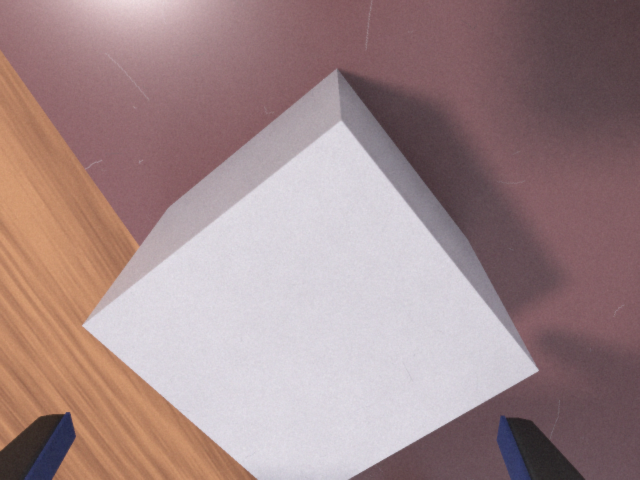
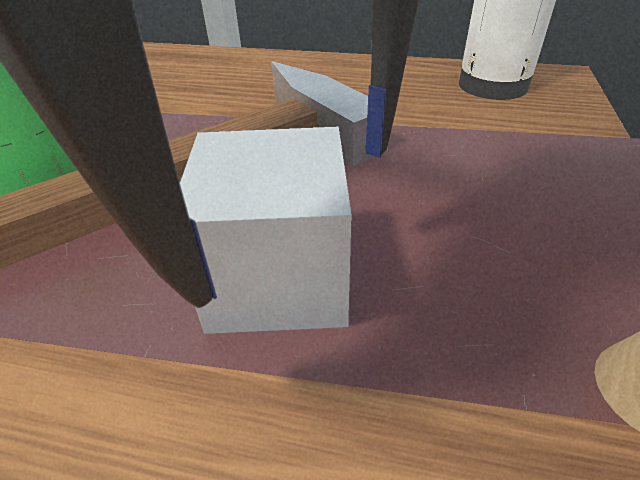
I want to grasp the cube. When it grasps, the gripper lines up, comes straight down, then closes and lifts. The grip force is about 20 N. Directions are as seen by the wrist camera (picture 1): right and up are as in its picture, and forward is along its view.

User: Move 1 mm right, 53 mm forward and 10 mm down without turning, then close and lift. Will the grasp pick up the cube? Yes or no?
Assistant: No

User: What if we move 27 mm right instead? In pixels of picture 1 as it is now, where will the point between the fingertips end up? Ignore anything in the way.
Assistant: [404, 425]

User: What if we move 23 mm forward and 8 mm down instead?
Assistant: [290, 428]
